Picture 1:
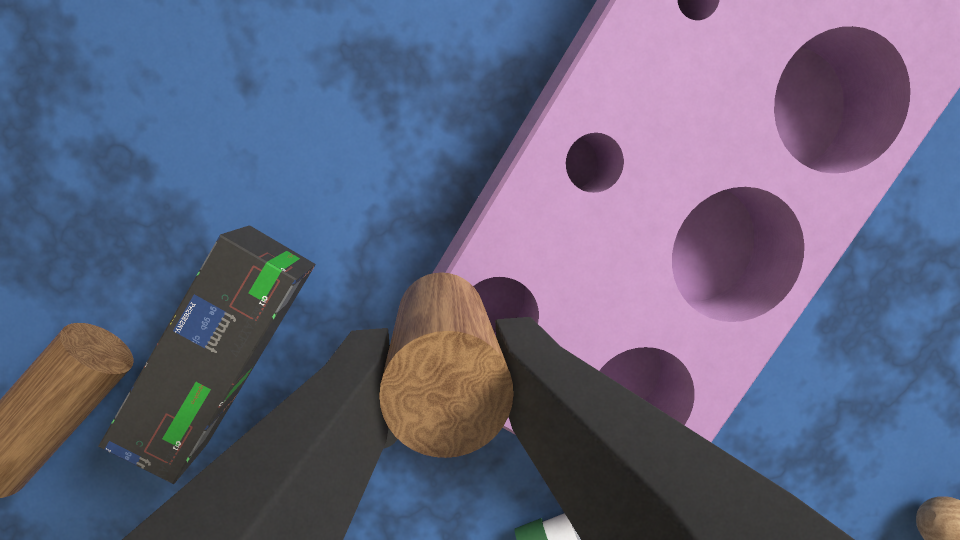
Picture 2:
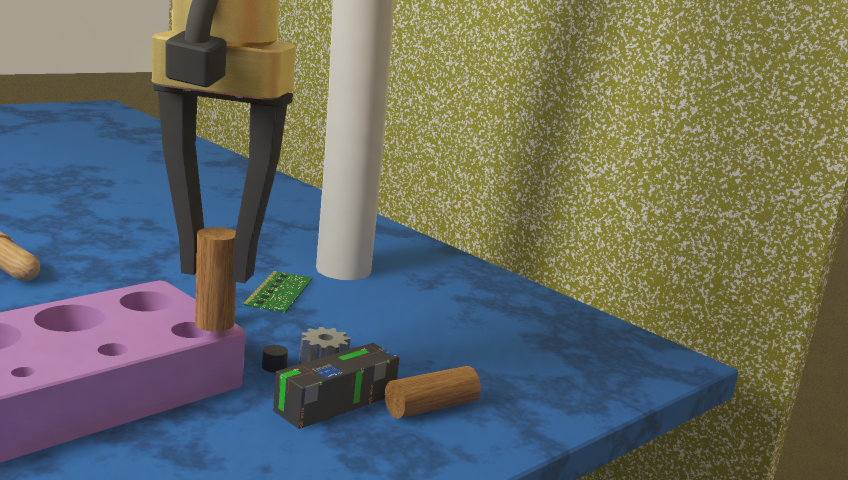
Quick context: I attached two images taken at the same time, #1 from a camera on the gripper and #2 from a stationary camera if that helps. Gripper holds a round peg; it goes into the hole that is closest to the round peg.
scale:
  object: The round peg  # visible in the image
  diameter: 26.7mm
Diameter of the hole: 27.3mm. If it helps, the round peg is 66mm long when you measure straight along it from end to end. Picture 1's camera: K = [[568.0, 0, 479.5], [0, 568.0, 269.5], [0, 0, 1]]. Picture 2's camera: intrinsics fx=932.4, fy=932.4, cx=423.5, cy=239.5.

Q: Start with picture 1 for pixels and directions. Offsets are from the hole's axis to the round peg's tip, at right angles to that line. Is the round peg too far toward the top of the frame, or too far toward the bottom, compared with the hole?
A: Too far toward the top
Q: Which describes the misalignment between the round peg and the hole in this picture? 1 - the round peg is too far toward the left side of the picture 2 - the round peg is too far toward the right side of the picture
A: 1
